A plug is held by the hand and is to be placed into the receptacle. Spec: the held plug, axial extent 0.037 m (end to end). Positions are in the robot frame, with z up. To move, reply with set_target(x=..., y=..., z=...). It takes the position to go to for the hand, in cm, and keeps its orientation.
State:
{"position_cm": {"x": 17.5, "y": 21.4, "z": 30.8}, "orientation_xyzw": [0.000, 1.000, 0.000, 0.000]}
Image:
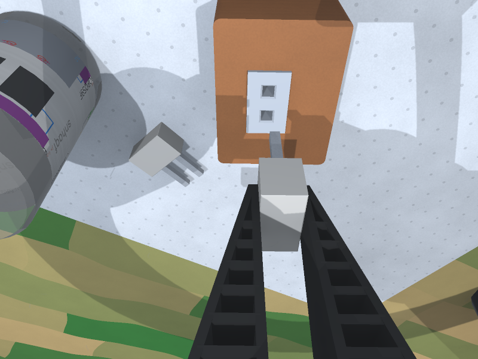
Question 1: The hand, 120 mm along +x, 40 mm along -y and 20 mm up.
set_target(x=29.5, y=17.4, z=32.8)
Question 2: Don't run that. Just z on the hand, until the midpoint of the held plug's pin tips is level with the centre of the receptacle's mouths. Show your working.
Now at {"x": 17.5, "y": 21.4, "z": 30.8}
Move by {"x": 0.0, "y": 0.0, "z": -3.1}
x: 17.5 + 0.0 = 17.5
y: 21.4 + 0.0 = 21.4
z: 30.8 - 3.1 = 27.7
Answer: set_target(x=17.5, y=21.4, z=27.7)
